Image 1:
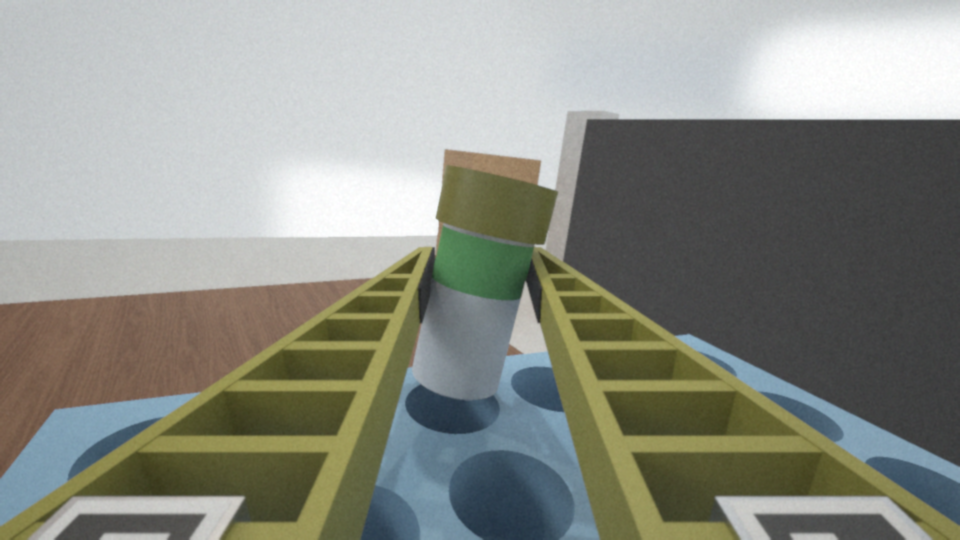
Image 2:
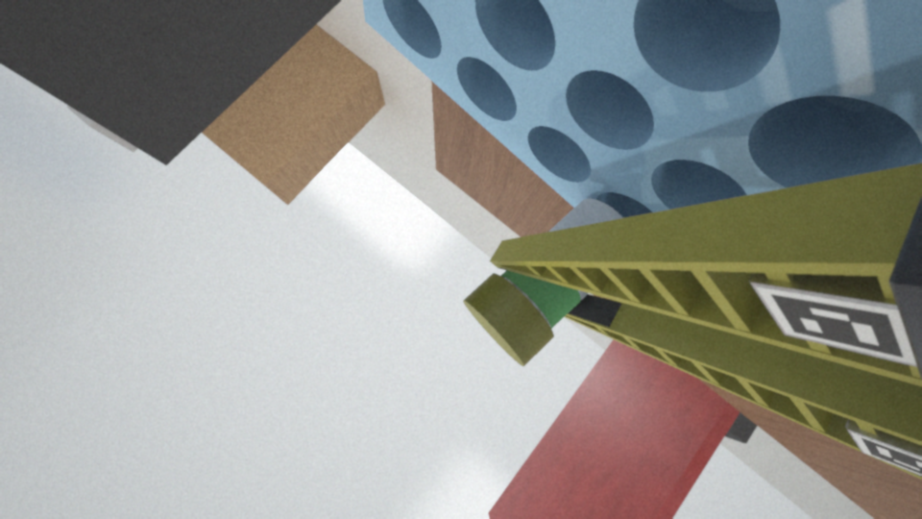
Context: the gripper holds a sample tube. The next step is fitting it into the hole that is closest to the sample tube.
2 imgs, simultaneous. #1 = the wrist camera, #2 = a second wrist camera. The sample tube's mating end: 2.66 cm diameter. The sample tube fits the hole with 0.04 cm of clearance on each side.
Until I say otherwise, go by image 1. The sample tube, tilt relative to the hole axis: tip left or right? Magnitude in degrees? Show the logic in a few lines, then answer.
Tip at (454, 379)
50 mm back along its center line: (492, 218)
If it were straight, that would be at (472, 216)
The difference has a component of 21.0 px right
At about 3.6 px/mm, that's 21.0 / 3.6 = 5.8 mm
Its rear end leans asin(5.8 / 50) = 7° that way, so its tip points left
Answer: left, 7°
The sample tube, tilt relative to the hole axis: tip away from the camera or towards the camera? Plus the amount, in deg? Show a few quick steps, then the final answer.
If it were straight, the sample tube would be seen about 60° from end-on
It's seen about 65° from end-on
Its rear end leans 65 - 60 = 5° away from the camera, so its tip points towards the camera
Answer: towards, 5°
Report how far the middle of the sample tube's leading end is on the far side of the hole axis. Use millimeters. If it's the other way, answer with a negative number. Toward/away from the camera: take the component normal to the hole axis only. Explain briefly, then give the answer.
Image 1: tip at (454, 379), hole at (452, 403)
Image 2: tip at (607, 224), hole at (628, 218)
Let g be the gap along the axis, d the offset away from image 1's camera, and s the offset to the right in image 1
s ≈ -0.2 mm
In image 1 it looks 7.0 mm out along the axis: 0.84 g + 0.55 d = 7.0
In image 2 it looks -4.7 mm across the axis (right is positive): -0.69 d - 0.72 s = -4.7
Solving: g = 3.7 mm, d = 7.0 mm
Answer: 7.0
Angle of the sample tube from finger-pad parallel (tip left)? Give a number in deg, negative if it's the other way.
13
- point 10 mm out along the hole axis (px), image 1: (456, 372)
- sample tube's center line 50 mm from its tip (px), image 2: (514, 312)
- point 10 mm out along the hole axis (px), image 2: (612, 238)
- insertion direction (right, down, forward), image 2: [0.63, -0.75, 0.17]
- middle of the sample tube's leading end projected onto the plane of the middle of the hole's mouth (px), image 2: (613, 216)
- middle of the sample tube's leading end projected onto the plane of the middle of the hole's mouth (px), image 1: (453, 390)
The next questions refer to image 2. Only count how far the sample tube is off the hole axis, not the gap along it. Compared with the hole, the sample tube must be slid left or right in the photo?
Right
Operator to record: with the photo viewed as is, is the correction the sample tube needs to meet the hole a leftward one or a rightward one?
Rightward
